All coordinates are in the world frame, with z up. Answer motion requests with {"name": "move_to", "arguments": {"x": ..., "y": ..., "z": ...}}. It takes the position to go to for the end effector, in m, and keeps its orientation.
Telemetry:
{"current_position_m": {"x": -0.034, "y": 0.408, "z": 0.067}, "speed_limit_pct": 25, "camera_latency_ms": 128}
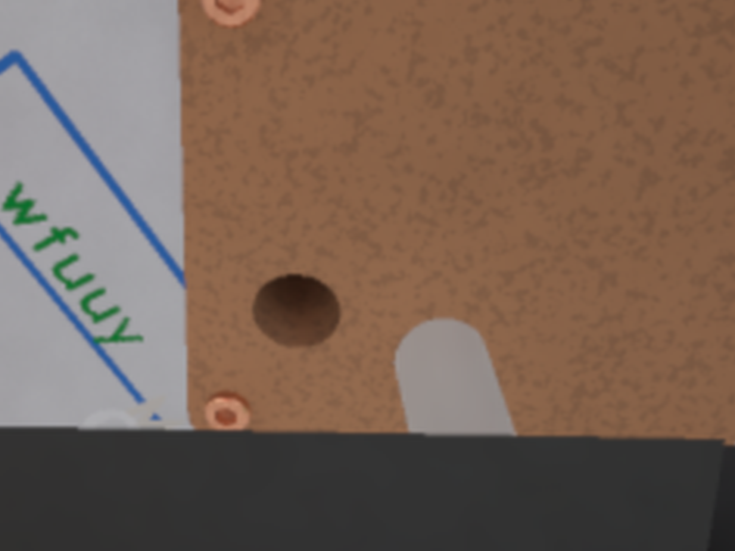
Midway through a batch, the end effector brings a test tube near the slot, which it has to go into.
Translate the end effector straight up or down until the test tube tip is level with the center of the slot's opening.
{"name": "move_to", "arguments": {"x": -0.034, "y": 0.408, "z": 0.049}}

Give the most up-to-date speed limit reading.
25%

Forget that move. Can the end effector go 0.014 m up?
{"name": "move_to", "arguments": {"x": -0.034, "y": 0.408, "z": 0.081}}
